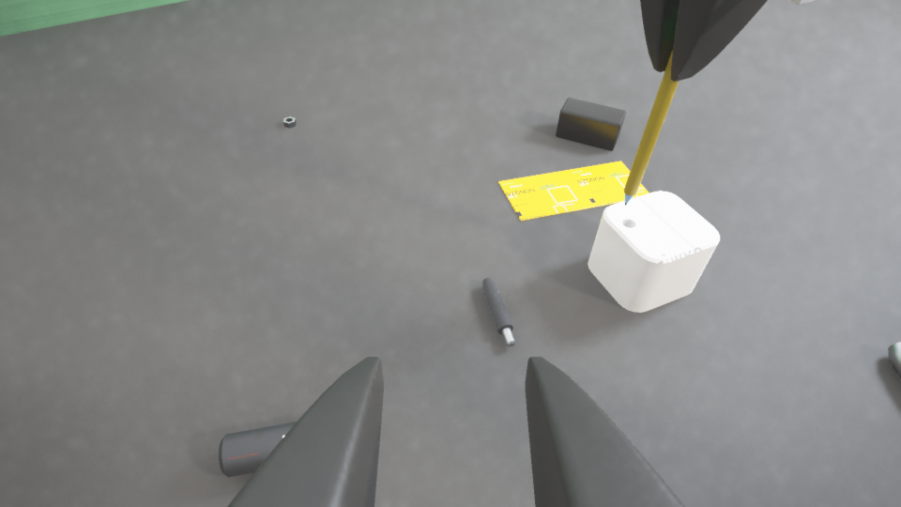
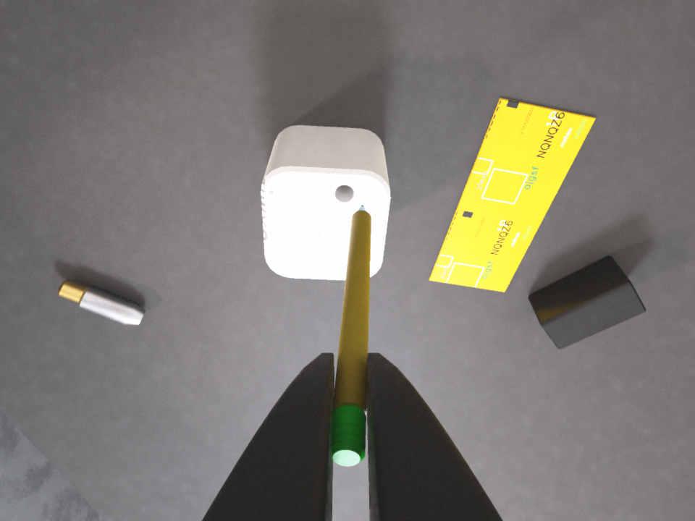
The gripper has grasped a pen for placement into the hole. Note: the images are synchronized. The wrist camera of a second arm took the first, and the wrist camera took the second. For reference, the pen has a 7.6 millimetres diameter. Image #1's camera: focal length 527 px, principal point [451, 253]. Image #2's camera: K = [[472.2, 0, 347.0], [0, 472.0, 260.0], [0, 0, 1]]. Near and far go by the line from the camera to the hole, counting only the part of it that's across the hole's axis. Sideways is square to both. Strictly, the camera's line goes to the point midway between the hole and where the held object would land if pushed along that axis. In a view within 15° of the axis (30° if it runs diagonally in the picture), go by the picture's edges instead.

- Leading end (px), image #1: [625, 205]
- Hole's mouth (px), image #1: [628, 223]
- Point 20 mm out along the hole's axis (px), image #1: [638, 197]
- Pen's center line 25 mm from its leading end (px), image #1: [636, 173]
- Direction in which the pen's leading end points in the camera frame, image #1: [-0.01, 0.65, 0.76]
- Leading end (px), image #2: [362, 205]
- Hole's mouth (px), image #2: [344, 193]
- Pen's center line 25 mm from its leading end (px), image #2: [360, 238]
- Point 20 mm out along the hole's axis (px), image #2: [344, 219]
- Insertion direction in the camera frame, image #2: [0.00, -0.60, 0.80]
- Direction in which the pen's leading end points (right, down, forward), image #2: [0.06, -0.56, 0.83]
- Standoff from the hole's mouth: 8.4 mm
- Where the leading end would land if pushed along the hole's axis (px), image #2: [361, 195]
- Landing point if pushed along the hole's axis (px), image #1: [621, 215]
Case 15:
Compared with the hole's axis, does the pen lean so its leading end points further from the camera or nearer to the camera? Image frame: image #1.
Further
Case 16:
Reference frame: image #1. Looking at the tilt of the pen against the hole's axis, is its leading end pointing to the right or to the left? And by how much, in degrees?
Left, 1°
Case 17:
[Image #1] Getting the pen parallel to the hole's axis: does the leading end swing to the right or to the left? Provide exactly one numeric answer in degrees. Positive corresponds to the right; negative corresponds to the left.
1
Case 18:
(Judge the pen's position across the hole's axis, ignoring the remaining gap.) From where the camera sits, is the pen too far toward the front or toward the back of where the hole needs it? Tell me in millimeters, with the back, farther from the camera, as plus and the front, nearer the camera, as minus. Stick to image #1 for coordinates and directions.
+4.9 mm
